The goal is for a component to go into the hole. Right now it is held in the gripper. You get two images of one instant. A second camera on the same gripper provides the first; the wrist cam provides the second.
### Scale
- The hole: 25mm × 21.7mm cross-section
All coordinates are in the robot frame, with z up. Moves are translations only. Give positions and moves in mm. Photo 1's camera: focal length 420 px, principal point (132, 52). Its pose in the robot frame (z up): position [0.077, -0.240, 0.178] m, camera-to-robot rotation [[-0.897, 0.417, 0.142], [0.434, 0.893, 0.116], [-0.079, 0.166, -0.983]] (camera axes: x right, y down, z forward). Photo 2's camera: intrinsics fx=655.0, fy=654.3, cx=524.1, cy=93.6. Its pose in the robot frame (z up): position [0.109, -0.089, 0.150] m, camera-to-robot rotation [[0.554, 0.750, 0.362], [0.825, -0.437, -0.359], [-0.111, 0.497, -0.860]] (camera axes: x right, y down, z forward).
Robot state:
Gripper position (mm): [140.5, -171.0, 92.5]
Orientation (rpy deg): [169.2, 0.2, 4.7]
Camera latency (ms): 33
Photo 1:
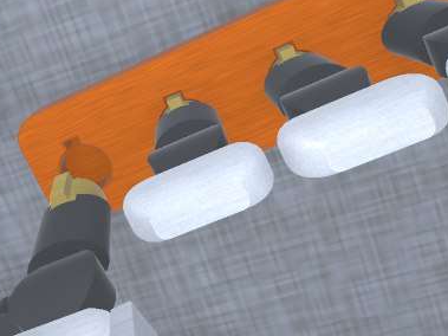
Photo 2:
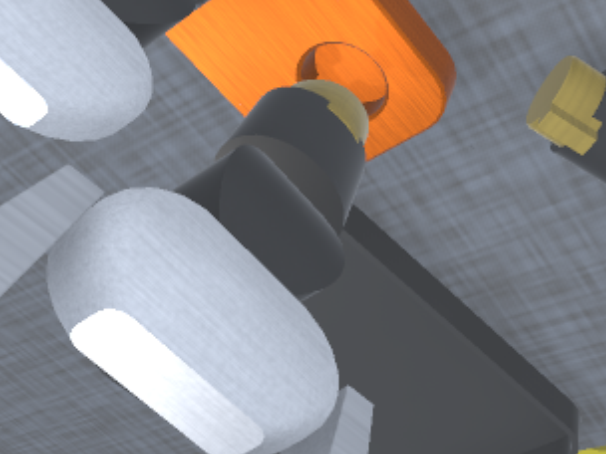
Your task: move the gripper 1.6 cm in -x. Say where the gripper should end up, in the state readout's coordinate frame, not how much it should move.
[124.5, -171.0, 92.5]

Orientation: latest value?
[169.2, 0.2, 4.7]

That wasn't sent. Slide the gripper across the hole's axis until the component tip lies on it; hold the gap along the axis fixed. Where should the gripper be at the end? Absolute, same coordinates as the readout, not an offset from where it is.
[140.4, -174.2, 92.5]
